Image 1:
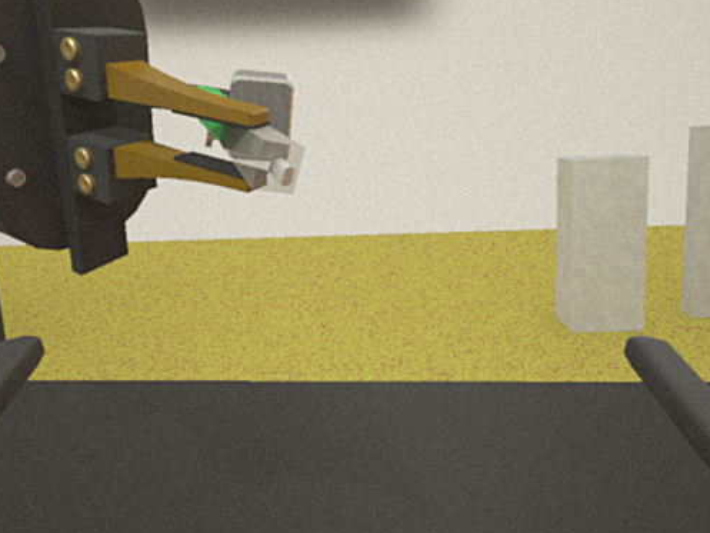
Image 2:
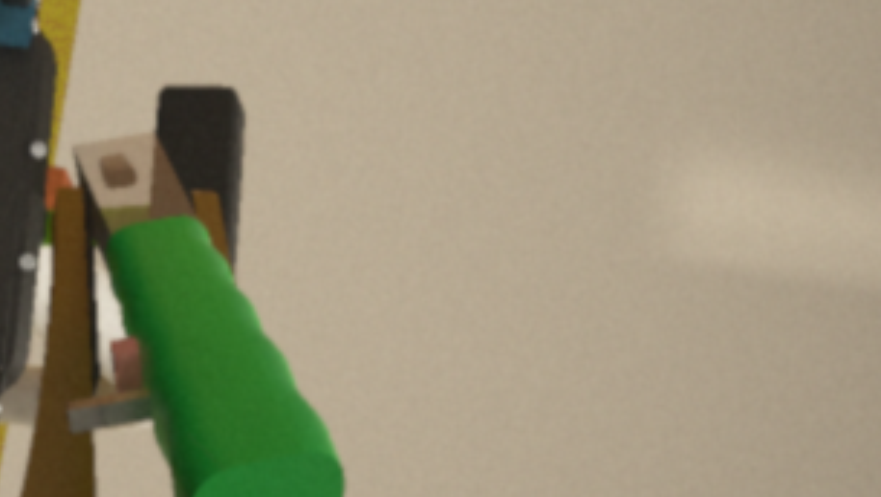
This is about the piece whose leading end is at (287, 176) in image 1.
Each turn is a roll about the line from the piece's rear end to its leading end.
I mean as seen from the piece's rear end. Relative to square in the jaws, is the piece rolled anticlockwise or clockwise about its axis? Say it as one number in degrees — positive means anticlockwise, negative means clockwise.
13
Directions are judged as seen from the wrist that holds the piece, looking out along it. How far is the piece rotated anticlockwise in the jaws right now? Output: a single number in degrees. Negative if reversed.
13
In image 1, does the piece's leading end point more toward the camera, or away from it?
Toward
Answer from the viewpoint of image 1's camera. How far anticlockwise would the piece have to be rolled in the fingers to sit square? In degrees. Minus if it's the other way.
13
